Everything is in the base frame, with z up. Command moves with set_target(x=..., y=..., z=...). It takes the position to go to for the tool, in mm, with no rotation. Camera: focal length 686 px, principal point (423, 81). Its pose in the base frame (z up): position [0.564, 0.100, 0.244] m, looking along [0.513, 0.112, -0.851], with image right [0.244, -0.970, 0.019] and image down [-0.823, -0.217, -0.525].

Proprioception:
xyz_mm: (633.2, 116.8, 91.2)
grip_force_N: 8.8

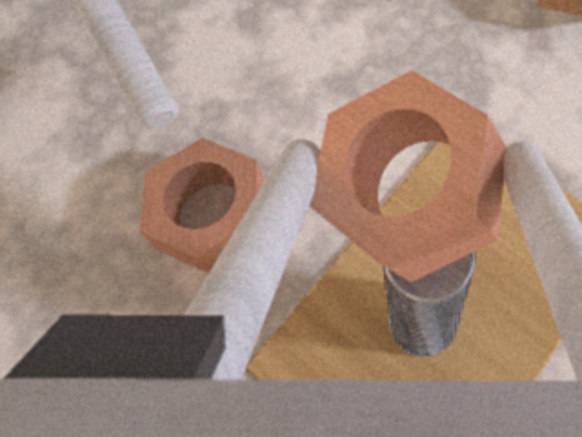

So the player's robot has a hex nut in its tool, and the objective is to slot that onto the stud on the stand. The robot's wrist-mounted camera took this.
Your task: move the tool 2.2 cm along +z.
set_target(x=633.2, y=116.8, z=113.2)

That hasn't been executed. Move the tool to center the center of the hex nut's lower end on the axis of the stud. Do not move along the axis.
set_target(x=621.6, y=112.7, z=91.2)
